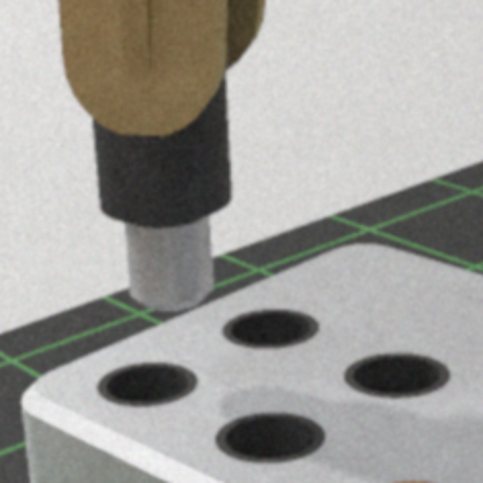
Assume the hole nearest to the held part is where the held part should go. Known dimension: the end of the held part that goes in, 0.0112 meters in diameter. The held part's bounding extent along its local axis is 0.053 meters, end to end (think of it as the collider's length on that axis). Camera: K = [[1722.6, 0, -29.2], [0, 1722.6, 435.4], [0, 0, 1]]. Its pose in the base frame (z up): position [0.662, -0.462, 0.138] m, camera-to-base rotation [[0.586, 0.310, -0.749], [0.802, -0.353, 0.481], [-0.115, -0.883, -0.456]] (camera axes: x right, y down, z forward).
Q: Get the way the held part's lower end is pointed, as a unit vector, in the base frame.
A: [0.00, 0.00, -1.00]
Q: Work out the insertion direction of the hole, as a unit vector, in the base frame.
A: [0.00, 0.00, -1.00]
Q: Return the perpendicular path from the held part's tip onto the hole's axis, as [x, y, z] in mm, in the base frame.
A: [-1.8, -3.9, 0.0]
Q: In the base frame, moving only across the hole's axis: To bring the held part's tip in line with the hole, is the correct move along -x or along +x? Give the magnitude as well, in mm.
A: -x, 1.8 mm
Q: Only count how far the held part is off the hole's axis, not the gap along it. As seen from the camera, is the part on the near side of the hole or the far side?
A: far
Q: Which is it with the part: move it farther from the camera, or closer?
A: Move it closer to the camera, 1.1 mm.
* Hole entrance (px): (147, 384)
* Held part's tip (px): (172, 299)
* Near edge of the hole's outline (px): (148, 402)
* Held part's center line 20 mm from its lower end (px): (162, 157)
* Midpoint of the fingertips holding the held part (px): (169, 100)
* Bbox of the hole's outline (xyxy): [105, 366, 188, 402]
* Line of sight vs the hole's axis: 64°
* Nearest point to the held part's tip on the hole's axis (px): (141, 305)
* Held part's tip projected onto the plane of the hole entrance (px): (177, 378)
